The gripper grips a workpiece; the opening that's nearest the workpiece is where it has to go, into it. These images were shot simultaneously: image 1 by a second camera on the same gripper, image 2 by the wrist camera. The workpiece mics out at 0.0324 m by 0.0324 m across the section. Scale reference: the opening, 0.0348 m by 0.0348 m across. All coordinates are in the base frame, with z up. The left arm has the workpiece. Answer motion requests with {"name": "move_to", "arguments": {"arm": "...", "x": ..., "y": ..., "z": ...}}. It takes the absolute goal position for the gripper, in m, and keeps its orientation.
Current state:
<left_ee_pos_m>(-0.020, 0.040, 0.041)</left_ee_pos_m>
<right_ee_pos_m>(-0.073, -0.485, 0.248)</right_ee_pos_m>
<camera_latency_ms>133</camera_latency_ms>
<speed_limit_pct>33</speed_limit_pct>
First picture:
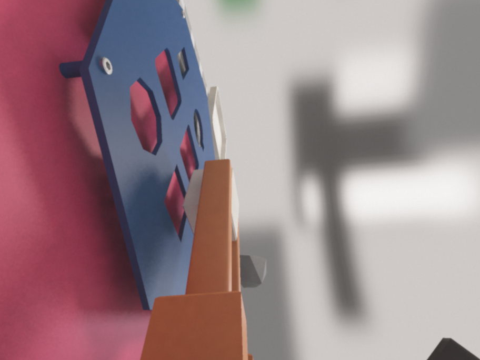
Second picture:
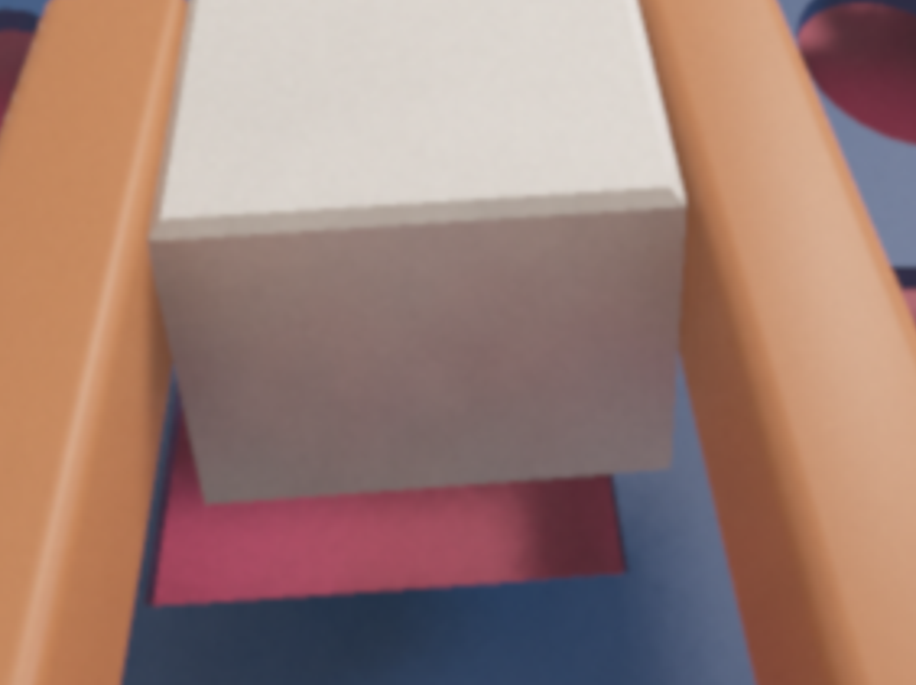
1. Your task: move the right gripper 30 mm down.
{"name": "move_to", "arguments": {"arm": "right", "x": -0.073, "y": -0.485, "z": 0.218}}

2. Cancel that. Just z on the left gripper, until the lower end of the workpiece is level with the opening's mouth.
{"name": "move_to", "arguments": {"arm": "left", "x": -0.020, "y": 0.040, "z": 0.032}}
